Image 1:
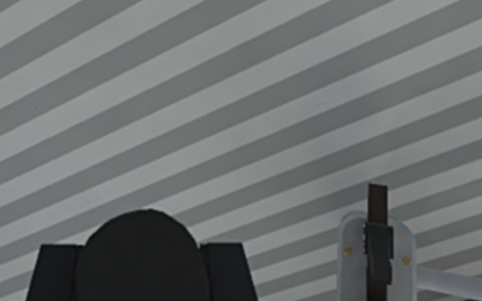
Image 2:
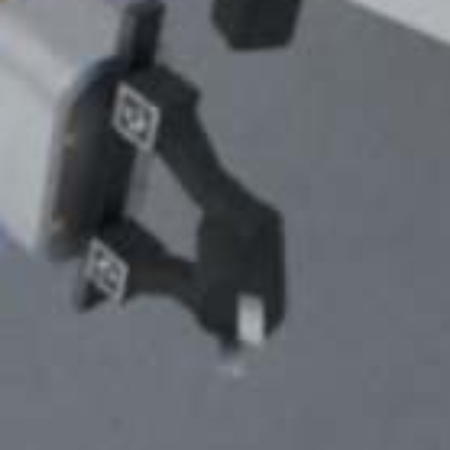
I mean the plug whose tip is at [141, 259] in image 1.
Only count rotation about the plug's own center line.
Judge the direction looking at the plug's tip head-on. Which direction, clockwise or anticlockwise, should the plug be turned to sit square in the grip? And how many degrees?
13 deg anticlockwise
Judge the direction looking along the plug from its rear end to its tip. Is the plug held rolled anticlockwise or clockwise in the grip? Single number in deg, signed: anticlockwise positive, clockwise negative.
13
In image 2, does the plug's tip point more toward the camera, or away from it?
toward
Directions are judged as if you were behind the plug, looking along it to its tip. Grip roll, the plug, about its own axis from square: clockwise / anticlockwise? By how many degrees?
13 deg anticlockwise
